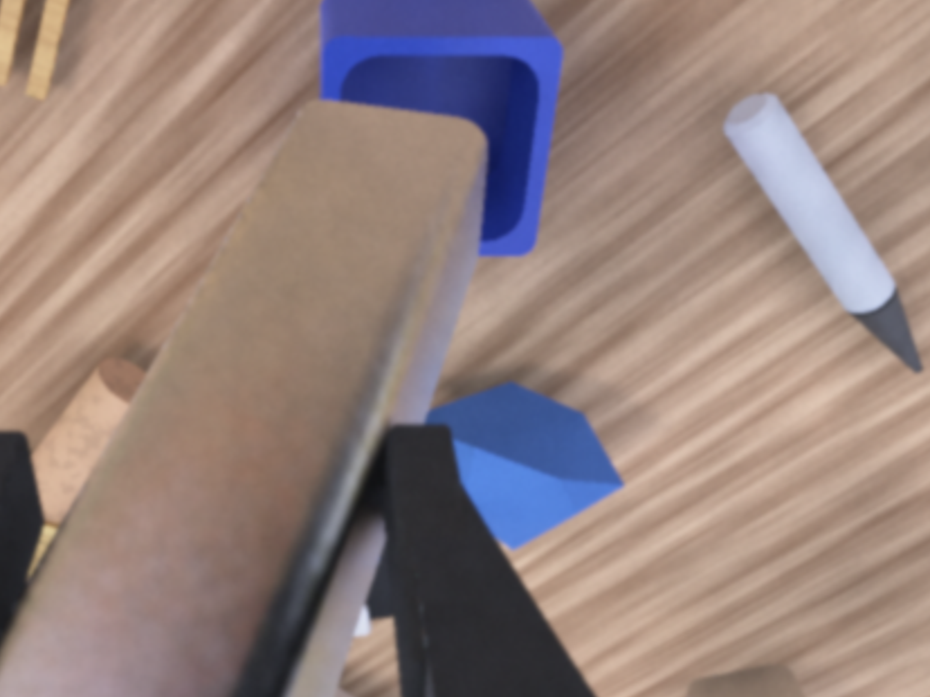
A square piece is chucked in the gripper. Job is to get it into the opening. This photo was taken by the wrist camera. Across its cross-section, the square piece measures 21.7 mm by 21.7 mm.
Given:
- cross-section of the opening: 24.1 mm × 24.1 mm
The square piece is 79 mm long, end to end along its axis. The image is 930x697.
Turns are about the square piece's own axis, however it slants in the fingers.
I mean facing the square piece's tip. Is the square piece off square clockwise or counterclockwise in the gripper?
Clockwise
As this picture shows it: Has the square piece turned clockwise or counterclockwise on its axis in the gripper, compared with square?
Counterclockwise
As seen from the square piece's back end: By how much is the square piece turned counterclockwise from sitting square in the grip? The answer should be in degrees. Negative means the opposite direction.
+2
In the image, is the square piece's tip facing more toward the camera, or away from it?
Away
